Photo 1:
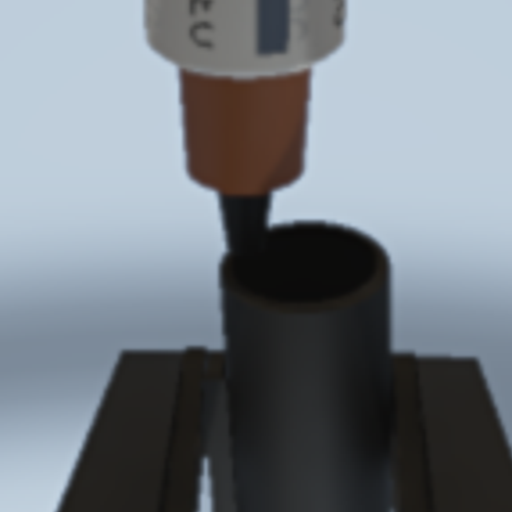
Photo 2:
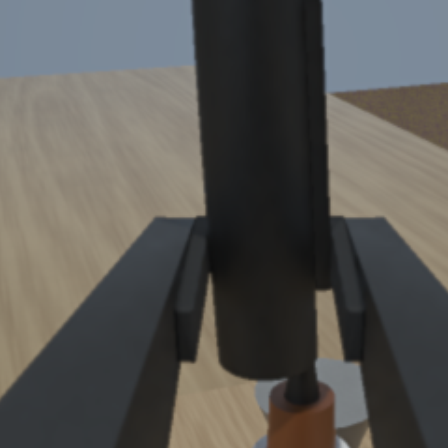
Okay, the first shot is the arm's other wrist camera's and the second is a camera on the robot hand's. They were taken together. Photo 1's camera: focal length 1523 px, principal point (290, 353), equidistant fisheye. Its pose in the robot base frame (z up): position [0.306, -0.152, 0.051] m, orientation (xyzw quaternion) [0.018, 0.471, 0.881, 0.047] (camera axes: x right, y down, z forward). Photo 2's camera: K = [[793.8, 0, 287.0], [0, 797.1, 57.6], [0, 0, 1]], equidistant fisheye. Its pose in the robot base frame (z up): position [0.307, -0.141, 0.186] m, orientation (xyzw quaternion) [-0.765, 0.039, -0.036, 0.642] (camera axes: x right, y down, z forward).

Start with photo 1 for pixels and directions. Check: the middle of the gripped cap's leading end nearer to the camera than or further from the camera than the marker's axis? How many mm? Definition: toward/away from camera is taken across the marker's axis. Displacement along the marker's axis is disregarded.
1.7 mm nearer

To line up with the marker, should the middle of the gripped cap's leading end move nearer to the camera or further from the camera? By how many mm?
1.7 mm further

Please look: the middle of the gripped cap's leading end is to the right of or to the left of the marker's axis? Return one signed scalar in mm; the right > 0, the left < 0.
5.4

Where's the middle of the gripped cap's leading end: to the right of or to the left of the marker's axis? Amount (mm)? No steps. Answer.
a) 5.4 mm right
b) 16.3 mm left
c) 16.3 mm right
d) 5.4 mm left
a
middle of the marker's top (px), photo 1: (245, 246)
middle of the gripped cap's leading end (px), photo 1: (304, 262)
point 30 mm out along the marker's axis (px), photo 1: (246, 504)
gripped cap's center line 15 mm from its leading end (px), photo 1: (309, 396)
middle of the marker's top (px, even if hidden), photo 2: (302, 354)
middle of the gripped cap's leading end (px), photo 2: (268, 356)
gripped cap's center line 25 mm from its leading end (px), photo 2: (259, 206)
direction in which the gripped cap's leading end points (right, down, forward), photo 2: [0.05, 0.99, 0.15]
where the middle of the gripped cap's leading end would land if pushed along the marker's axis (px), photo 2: (268, 359)
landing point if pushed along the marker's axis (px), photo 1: (304, 256)
